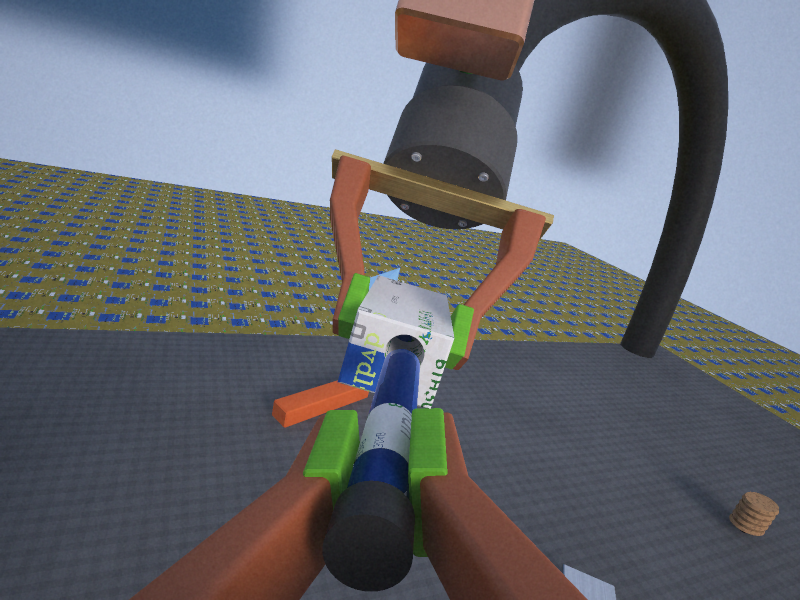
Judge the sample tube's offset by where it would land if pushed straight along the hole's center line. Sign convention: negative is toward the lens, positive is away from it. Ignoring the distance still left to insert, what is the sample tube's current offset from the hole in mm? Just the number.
-2
